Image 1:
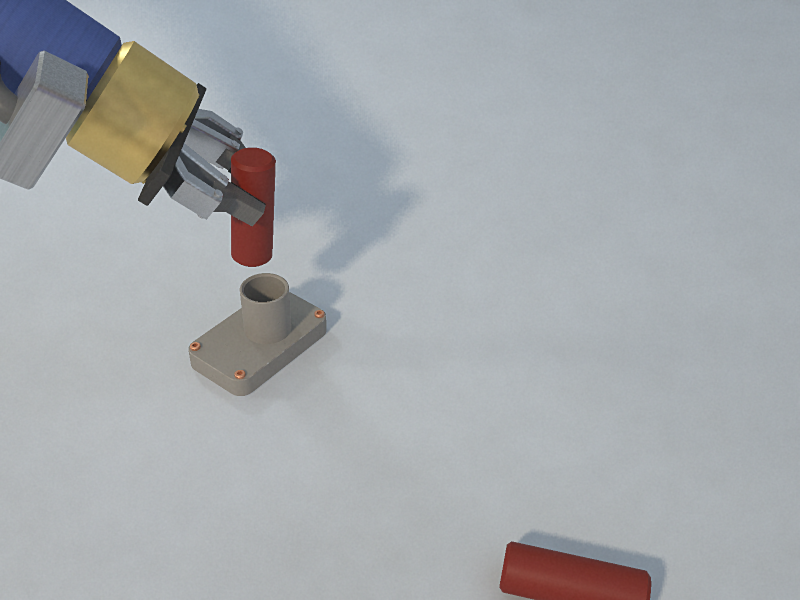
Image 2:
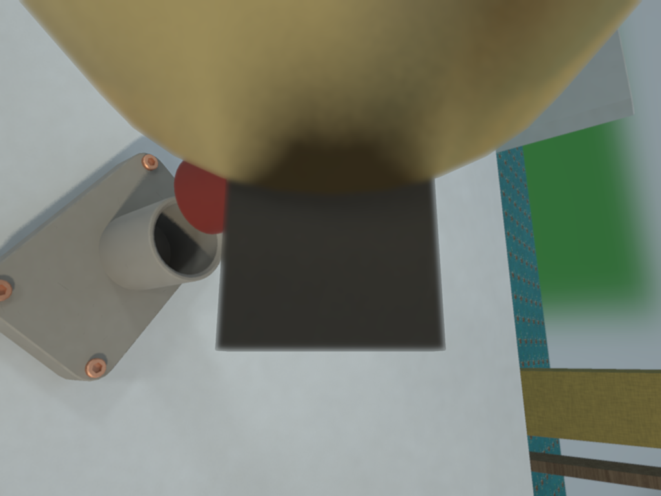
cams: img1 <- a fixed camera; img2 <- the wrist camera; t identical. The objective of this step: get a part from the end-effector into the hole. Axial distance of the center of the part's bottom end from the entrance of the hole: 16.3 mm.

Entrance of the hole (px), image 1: (264, 287)
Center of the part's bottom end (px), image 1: (251, 256)
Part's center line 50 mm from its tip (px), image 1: (253, 185)
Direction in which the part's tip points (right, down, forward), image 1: [-0.12, 0.76, 0.63]
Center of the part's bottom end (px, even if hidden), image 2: (203, 195)
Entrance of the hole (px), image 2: (189, 237)
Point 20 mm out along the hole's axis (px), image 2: (229, 227)
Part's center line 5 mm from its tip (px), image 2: (214, 192)
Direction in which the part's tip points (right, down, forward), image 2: [-0.84, 0.14, 0.52]
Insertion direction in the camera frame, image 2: [-0.79, 0.15, 0.59]
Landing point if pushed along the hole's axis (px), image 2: (172, 206)
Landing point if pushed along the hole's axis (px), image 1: (253, 278)
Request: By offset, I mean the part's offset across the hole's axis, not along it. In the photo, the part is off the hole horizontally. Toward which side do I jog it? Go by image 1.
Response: The right side
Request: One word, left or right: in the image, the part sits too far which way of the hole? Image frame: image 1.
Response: left
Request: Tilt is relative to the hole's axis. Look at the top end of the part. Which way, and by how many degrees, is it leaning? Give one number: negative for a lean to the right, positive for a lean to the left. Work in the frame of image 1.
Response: -5°
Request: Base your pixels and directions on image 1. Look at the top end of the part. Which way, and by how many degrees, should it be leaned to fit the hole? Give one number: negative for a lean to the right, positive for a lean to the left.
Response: +5°
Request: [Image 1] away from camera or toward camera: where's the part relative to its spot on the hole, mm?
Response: away from camera, 10 mm
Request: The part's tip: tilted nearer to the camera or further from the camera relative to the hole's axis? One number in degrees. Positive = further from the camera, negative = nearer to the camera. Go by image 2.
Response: -5
